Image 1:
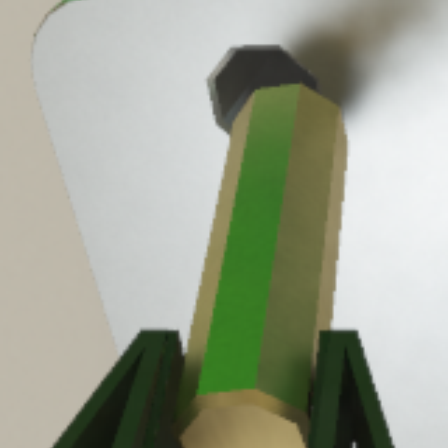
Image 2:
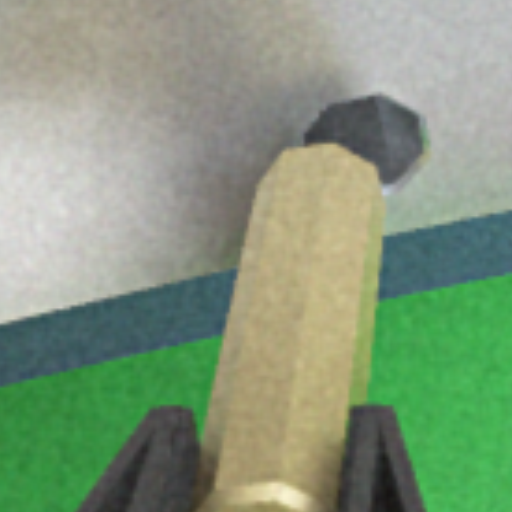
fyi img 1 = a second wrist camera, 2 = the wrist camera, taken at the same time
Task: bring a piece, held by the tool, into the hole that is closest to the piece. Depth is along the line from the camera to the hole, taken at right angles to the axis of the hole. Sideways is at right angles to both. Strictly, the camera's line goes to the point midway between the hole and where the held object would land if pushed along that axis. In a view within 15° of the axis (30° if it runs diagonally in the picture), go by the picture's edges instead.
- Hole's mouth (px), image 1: (266, 102)
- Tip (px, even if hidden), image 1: (292, 128)
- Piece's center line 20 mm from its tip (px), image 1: (275, 238)
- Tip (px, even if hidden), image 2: (323, 191)
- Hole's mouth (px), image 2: (363, 149)
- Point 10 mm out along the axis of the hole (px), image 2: (376, 210)
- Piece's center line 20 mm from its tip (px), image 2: (303, 312)
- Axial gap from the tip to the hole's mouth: 5.9 mm
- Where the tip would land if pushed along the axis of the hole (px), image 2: (317, 155)
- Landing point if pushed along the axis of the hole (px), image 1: (306, 106)

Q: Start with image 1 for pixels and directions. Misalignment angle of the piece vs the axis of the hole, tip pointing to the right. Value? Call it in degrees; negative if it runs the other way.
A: -13

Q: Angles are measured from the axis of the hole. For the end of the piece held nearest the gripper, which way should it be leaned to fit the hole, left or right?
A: left

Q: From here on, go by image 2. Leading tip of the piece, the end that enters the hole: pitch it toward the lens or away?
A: Toward the lens

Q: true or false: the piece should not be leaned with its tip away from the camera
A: true
